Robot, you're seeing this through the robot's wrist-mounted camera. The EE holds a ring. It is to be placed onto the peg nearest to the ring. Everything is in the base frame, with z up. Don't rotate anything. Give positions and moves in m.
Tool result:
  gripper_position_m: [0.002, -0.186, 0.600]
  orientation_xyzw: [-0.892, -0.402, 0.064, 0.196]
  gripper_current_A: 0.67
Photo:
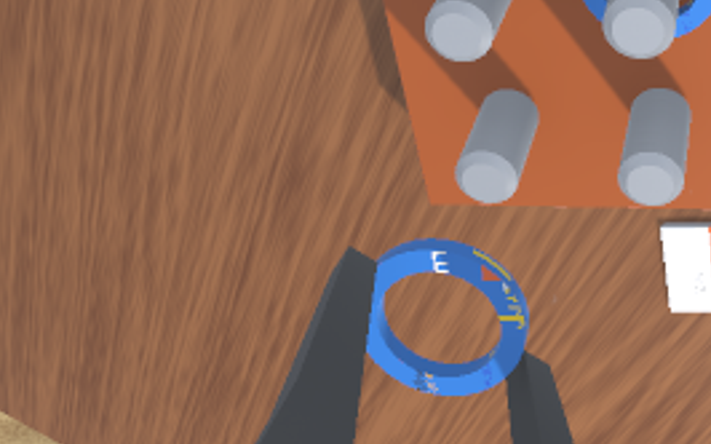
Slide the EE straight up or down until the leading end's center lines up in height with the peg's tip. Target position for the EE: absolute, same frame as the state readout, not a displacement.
[0.002, -0.186, 0.556]
